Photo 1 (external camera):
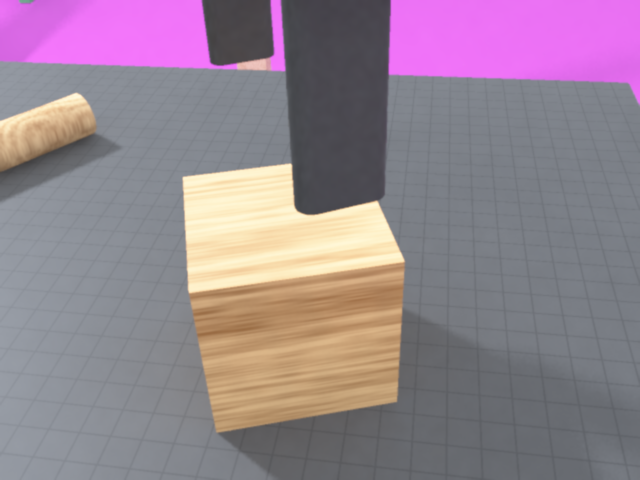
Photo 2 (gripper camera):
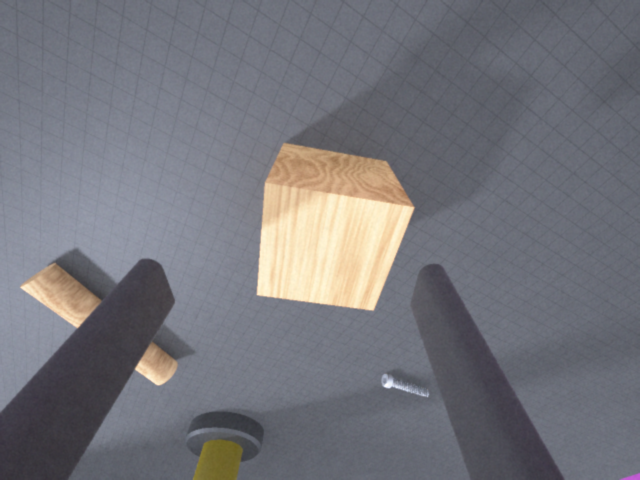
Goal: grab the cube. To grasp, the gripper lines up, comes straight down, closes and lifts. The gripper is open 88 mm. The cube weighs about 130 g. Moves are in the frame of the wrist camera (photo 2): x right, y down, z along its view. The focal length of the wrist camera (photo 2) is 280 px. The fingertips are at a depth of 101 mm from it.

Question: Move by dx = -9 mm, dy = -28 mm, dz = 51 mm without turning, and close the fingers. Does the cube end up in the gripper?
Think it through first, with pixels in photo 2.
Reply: Open fingertips: (204, 217) and (366, 220)
Their height above the table: 28 mm
Way in: a finger hits the cube at (381, 274).
Answer: No.

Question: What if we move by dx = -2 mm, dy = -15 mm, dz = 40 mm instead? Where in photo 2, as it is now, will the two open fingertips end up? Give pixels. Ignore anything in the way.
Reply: (208, 242) and (382, 245)

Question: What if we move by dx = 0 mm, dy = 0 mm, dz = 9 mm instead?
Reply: (182, 280) and (406, 284)
